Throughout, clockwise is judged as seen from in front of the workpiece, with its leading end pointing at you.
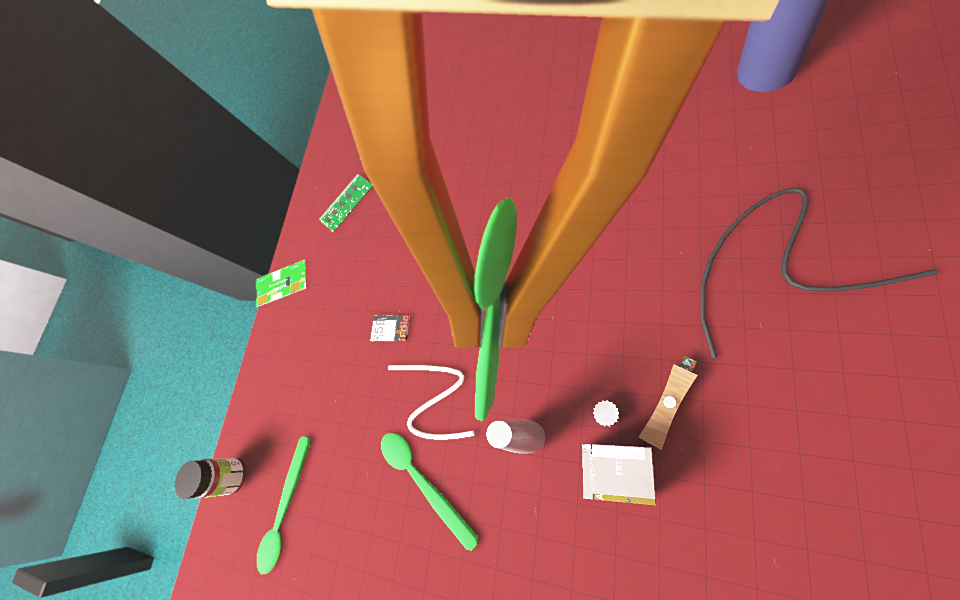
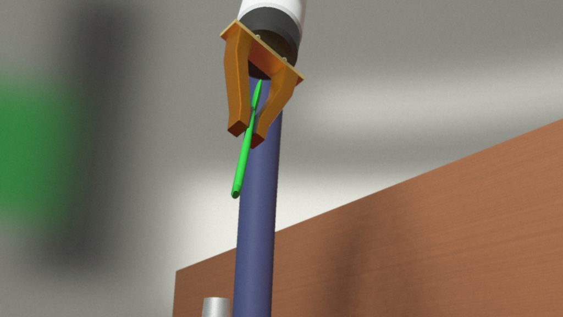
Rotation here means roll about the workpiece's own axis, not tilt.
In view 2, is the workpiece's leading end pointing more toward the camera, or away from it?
Toward
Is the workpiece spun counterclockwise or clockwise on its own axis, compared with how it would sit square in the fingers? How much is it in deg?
28° counterclockwise
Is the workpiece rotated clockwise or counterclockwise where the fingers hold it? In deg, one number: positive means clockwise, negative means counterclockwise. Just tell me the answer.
-28
